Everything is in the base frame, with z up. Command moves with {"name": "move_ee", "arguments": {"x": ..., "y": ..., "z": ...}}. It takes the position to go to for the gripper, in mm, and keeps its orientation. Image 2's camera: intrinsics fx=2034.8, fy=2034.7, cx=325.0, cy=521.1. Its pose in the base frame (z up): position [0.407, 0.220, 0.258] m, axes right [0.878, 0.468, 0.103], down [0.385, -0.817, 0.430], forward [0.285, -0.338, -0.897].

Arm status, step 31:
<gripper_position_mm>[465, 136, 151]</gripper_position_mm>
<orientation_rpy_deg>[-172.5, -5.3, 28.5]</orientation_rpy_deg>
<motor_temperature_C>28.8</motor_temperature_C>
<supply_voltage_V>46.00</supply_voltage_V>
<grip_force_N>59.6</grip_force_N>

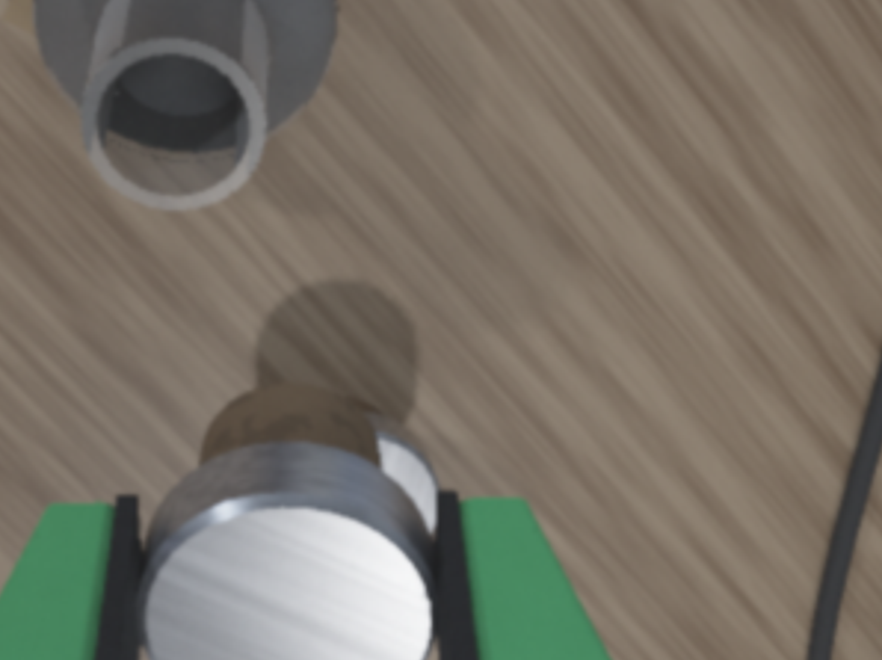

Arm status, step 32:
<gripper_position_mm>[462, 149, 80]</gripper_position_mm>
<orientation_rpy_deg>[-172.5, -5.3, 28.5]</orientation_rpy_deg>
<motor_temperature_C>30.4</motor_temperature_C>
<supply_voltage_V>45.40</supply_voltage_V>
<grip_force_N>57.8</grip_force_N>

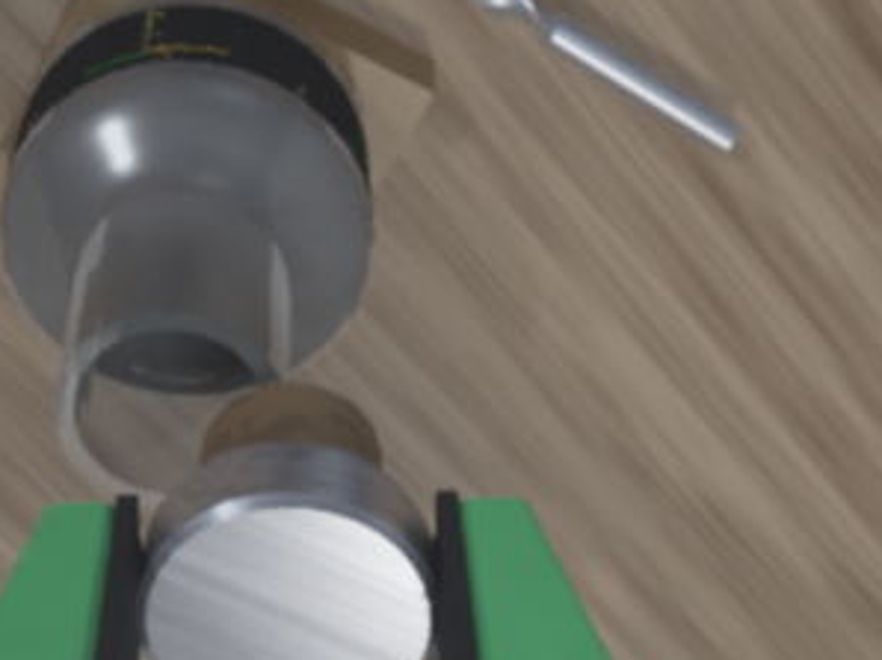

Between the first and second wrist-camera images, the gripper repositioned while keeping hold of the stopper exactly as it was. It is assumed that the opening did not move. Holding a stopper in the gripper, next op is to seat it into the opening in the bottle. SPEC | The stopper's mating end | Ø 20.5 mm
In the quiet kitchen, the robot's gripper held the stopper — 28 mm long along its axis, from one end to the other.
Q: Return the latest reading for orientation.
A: [-172.5, -5.3, 28.5]

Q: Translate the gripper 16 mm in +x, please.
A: {"name": "move_ee", "arguments": {"x": 478, "y": 149, "z": 80}}

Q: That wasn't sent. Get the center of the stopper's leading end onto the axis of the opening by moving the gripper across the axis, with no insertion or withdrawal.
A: {"name": "move_ee", "arguments": {"x": 450, "y": 144, "z": 79}}

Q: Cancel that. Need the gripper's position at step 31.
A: [465, 136, 151]
